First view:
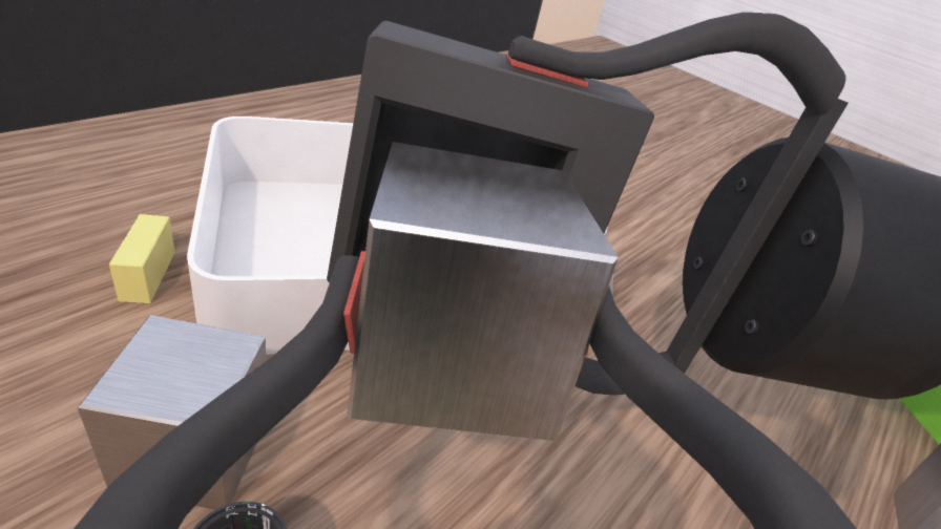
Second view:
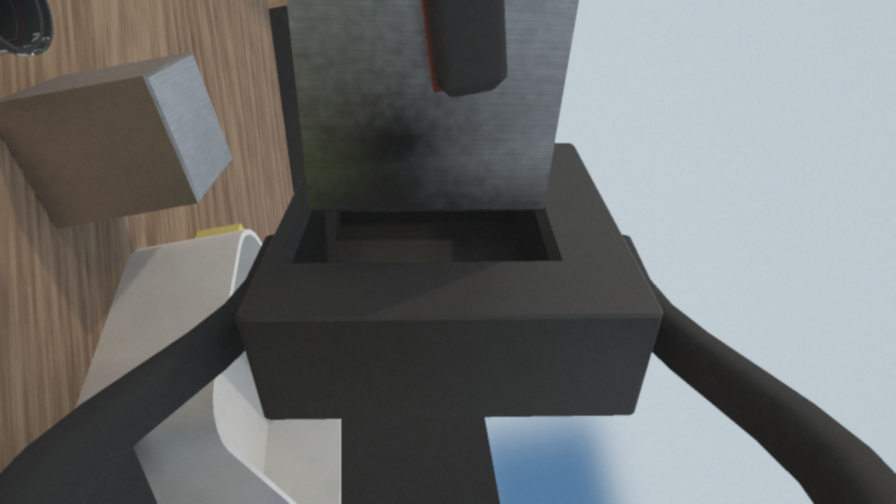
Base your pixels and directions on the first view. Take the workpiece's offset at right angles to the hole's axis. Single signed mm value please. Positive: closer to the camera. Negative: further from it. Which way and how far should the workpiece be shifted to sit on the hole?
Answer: 1

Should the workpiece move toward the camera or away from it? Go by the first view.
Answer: toward

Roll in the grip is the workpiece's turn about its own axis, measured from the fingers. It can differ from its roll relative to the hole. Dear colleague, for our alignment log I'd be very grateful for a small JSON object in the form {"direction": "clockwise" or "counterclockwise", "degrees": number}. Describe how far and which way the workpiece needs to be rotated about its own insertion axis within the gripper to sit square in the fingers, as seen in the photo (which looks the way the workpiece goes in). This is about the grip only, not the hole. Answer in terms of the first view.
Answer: {"direction": "counterclockwise", "degrees": 10}

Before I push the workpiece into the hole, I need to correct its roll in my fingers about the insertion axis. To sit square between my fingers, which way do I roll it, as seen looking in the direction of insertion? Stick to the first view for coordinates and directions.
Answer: Counterclockwise

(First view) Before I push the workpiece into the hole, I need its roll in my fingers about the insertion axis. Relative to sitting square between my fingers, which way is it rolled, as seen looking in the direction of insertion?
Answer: Clockwise

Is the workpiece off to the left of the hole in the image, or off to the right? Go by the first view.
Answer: It's off to the right.

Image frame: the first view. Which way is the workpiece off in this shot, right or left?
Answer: It's off to the right.

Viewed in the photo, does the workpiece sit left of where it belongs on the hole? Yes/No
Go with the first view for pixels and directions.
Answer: No

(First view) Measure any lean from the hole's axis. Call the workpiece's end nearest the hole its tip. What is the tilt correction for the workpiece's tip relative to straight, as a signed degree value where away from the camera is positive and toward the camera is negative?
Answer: -3°

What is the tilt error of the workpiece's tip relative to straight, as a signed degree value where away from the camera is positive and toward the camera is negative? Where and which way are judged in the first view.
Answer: +3°

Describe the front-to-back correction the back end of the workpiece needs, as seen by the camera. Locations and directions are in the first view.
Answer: Leaning away from the camera

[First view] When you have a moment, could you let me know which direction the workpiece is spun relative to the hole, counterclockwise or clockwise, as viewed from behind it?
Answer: Counterclockwise

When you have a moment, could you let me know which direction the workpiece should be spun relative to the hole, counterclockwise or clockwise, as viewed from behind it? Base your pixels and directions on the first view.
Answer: Clockwise

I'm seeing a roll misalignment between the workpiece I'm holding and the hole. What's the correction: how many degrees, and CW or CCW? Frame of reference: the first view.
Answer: 5° CW
